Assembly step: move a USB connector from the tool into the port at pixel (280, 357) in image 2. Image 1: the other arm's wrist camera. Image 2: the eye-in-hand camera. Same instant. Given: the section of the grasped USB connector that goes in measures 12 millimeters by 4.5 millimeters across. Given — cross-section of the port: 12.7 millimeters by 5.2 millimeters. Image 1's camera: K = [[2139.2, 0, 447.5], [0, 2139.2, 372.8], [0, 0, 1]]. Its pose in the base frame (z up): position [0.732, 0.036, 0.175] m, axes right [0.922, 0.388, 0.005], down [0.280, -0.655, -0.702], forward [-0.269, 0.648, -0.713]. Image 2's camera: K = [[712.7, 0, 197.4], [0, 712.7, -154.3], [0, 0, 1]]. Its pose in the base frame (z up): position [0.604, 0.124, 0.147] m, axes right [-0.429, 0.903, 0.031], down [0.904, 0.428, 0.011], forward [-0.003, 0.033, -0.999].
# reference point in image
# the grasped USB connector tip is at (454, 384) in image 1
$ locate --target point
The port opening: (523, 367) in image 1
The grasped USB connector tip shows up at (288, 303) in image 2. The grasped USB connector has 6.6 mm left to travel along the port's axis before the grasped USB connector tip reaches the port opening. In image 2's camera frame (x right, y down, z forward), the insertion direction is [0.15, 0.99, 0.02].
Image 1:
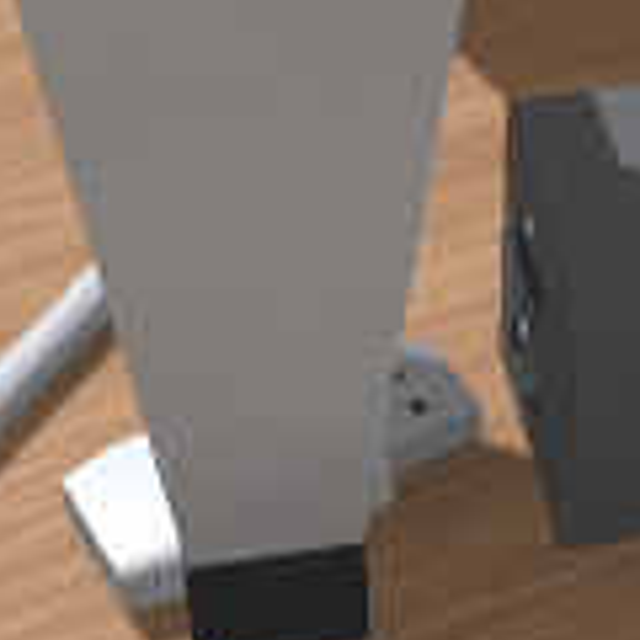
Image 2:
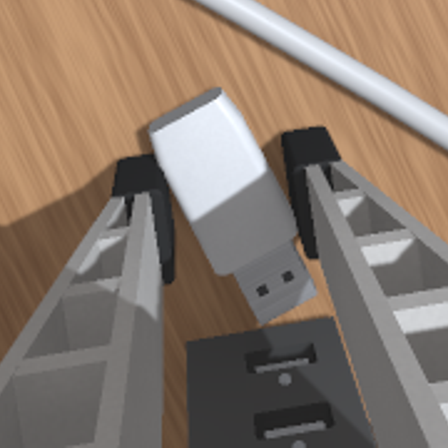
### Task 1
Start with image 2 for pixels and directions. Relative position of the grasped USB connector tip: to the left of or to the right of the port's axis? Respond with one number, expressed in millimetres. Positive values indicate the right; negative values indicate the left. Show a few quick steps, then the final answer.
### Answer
Tip at (288, 303), port at (280, 357)
Gap along the axis ≈ 6.6 mm
Pushed straight in, it lands at (293, 338)
Its miss has a component of 15.1 px to the right
Scale that way ≈ 5.45 px/mm
Offset = 15.1 / 5.45 = 2.8 mm
Answer: 2.8
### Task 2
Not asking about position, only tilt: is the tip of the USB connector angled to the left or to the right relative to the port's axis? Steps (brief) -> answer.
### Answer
Tip at (288, 303)
30 mm back along its center line: (212, 161)
If it were straight, that would be at (264, 145)
The difference has a component of 53.8 px to the left
At about 5.37 px/mm, that's 53.8 / 5.37 = 10.0 mm
Its rear end leans asin(10.0 / 30) = 19° that way, so its tip points to the right
Answer: Right
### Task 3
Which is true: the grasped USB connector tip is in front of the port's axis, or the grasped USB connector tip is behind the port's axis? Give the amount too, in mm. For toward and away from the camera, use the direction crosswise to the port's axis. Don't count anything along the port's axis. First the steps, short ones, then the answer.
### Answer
Image 2: tip at (288, 303), port at (280, 357)
Image 1: tip at (454, 384), port at (523, 367)
Let g be the gap along the axis, d the offset away from image 2's camera, and s the offset to the right in image 2
s ≈ 2.8 mm
In image 2 it looks 7.9 mm out along the axis: 0.8 g + 0.6 d - 0.01 s = 7.9
In image 1 it looks 0.8 mm across the axis (down is positive): 0.66 d - 0.75 s = 0.8
Solving: g = 6.6 mm, d = 4.4 mm
Answer: Behind, 4.4 mm
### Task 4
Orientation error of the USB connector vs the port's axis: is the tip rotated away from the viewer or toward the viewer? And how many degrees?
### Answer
Toward, 1°
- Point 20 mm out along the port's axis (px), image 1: (329, 394)
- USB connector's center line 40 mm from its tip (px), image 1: (100, 541)
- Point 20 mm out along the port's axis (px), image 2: (264, 248)
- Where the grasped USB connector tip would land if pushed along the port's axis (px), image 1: (516, 376)
